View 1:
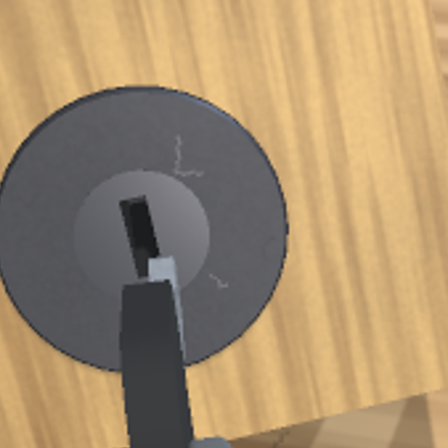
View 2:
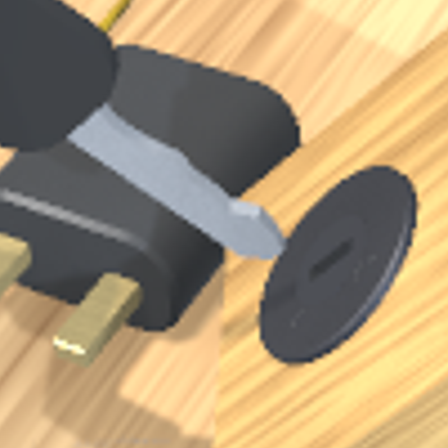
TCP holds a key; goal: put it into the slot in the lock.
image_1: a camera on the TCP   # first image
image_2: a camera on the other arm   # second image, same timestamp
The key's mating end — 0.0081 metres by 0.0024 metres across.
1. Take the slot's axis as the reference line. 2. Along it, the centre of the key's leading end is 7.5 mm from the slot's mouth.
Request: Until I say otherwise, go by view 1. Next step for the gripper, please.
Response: Tilt the key's back end 2.8 deg right, pivoting on its tip. Roll it 5.6 deg counterclockwise, as seen from its back end. Shift the key 1.7 mm left and 2.0 mm closer to the camera. Then guide it straight in.
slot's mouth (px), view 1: (141, 237)
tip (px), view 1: (164, 273)
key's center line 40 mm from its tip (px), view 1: (168, 435)
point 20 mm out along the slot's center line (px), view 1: (150, 293)
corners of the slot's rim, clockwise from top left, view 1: (118, 201), (145, 194), (164, 272), (138, 278)
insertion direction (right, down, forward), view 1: [-0.09, -0.36, 0.93]
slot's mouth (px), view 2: (330, 260)
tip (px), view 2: (279, 249)
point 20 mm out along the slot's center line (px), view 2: (219, 185)
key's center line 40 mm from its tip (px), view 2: (43, 86)
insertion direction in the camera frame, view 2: [0.72, 0.48, 0.51]
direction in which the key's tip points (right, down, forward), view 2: [0.73, 0.50, 0.47]
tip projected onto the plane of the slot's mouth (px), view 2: (319, 276)
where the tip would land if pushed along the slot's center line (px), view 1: (160, 253)
